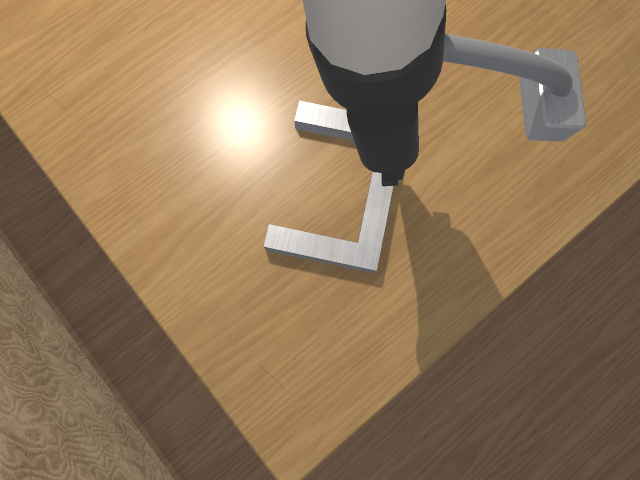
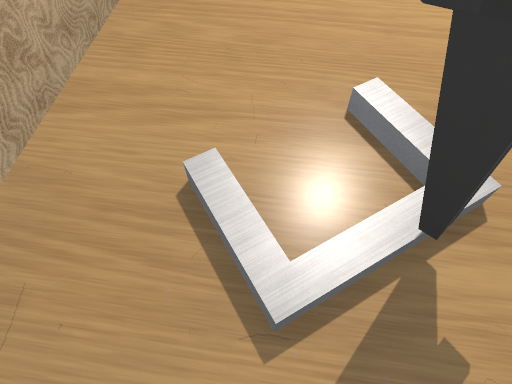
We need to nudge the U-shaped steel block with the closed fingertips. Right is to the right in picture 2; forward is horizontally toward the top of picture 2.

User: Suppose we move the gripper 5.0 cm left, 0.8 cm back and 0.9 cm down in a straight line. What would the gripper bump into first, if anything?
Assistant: The U-shaped steel block
